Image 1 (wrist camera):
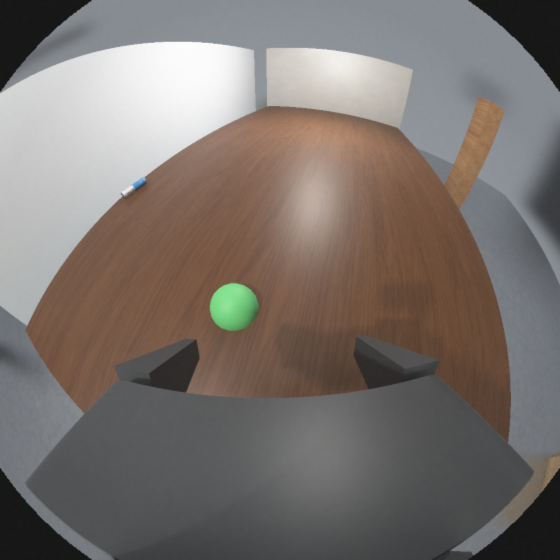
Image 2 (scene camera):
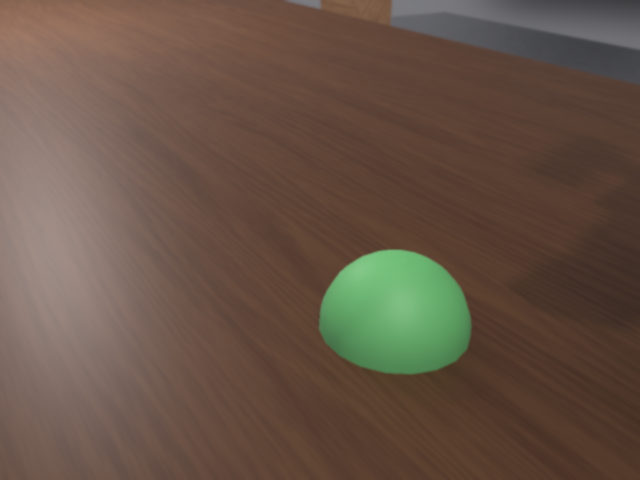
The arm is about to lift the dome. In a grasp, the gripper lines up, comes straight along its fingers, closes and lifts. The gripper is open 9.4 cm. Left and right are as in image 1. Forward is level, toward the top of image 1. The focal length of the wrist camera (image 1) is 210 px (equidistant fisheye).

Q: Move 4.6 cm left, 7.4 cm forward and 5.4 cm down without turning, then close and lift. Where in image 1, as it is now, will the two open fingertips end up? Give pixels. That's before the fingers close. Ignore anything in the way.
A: [186, 291] and [278, 290]

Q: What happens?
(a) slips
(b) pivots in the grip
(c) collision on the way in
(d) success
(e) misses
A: e

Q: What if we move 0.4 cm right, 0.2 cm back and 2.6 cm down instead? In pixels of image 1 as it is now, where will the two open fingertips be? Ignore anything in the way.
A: [215, 362] and [348, 359]

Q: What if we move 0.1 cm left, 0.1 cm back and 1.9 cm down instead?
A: [205, 357] and [344, 355]
